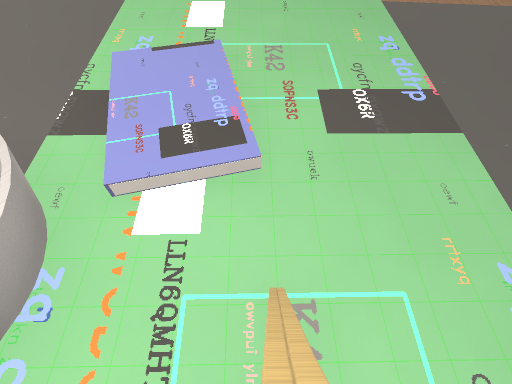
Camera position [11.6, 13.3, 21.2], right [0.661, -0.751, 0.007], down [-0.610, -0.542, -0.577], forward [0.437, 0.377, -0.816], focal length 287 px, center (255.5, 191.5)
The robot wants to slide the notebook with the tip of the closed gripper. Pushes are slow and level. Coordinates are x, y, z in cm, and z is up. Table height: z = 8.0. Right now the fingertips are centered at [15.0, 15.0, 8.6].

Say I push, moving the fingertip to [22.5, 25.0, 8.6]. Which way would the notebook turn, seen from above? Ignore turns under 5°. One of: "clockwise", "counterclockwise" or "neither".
counterclockwise

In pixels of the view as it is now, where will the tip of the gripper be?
[231, 107]

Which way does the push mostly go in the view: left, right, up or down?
up

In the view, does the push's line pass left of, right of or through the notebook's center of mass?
Right of it
